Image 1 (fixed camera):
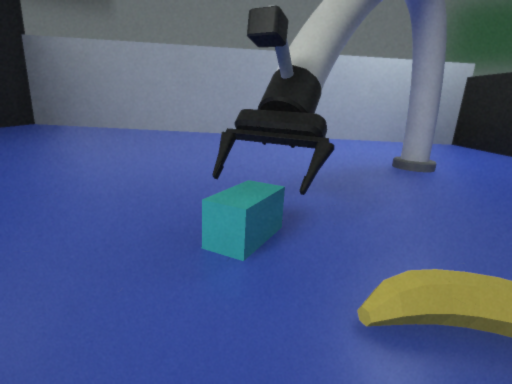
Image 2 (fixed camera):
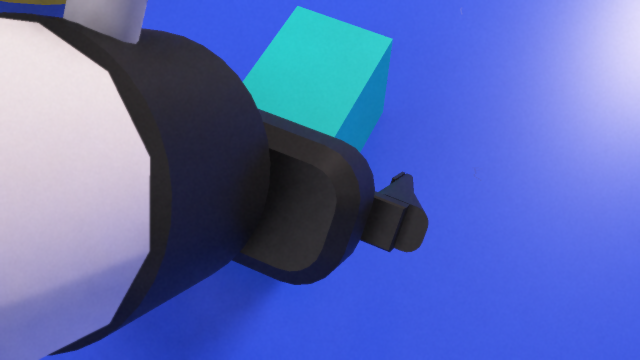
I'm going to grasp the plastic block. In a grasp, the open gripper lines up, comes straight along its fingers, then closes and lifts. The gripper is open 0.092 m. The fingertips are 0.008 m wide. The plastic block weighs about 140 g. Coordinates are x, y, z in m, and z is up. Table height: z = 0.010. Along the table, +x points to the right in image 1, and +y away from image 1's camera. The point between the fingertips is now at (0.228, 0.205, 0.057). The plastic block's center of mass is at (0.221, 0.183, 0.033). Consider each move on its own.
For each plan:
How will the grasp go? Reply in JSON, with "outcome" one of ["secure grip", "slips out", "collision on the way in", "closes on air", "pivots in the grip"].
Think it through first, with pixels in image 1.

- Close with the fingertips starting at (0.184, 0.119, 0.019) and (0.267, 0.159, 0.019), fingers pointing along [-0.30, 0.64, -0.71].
Open fingertips: (193, 259) and (296, 241)
Their height above the table: 0.009 m
Way in: clear.
The fingers overlap it by 0.003 m from their tips.
They meet a corner or a slope.
That's too steep for friction to hold.
Answer: {"outcome": "slips out"}

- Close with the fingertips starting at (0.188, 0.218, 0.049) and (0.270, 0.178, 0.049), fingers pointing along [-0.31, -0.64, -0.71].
Open fingertips: (216, 187) and (300, 203)
Their height above the table: 0.039 m
Way in: clear.
The fingers overlap it by 0.013 m from their tips.
Width at the pads: 0.041 m
Once gripped, the pads press on it head-on.
Weight: about 140 g
Center of mass: (246, 215)
The pads can hold that.
Answer: {"outcome": "secure grip"}

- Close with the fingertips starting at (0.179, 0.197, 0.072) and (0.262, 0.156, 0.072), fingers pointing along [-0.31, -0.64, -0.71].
Open fingertips: (204, 169) and (296, 184)
Their height above the table: 0.062 m
Way in: clear.
Between the pads: nothing. They close 0.020 m short of it.
Answer: {"outcome": "closes on air"}

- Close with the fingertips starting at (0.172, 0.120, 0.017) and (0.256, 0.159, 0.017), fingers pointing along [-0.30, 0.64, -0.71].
Open fingertips: (178, 261) and (283, 243)
Their height above the table: 0.007 m
Way in: clear.
The fingers overlap it by 0.011 m from their tips.
They meet a corner or a slope.
That's too steep for friction to hold.
Answer: {"outcome": "slips out"}

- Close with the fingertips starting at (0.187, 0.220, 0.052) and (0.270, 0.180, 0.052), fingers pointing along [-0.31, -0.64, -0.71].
Open fingertips: (215, 184) and (300, 200)
Their height above the table: 0.042 m
Way in: clear.
The fingers overlap it by 0.009 m from their tips.
Width at the pads: 0.041 m
Once gripped, the pads press on it head-on.
Weight: about 140 g
Center of mass: (246, 215)
The pads can hold that.
Answer: {"outcome": "secure grip"}
